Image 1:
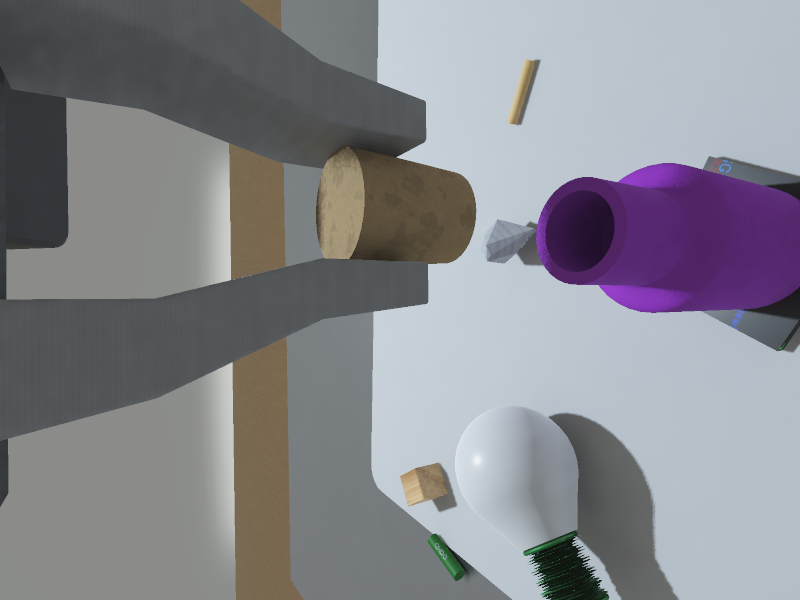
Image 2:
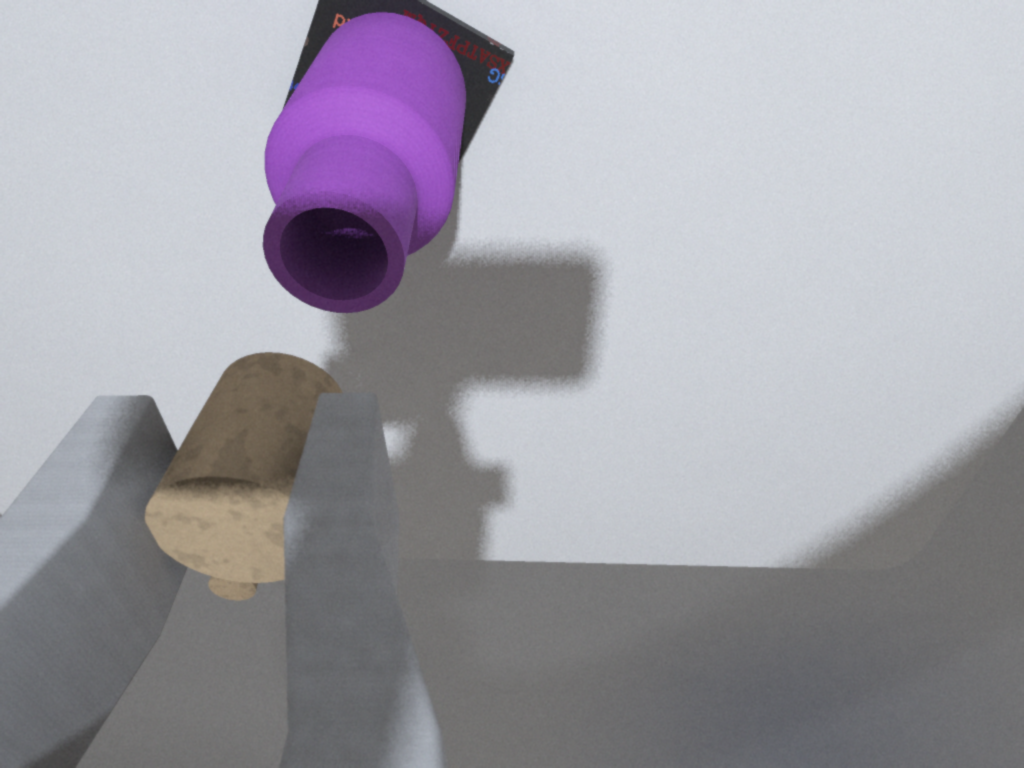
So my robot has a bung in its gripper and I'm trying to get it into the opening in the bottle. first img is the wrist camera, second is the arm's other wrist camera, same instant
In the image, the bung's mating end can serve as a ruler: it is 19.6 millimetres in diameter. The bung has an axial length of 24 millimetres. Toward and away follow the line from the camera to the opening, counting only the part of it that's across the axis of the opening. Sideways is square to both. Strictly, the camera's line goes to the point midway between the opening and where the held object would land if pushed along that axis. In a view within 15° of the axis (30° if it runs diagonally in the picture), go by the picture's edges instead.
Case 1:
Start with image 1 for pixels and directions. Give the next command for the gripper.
It's lined up and straight, so push it straight in.
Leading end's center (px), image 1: (446, 218)
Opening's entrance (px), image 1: (577, 231)
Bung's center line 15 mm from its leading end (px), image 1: (381, 211)
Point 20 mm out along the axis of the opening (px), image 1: (518, 225)
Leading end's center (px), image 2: (283, 400)
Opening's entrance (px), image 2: (334, 256)
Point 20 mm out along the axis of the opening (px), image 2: (312, 319)
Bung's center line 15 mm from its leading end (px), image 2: (255, 479)
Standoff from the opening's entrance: 39.9 mm
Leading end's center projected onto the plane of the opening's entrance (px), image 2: (333, 255)
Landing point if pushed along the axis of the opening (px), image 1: (577, 231)
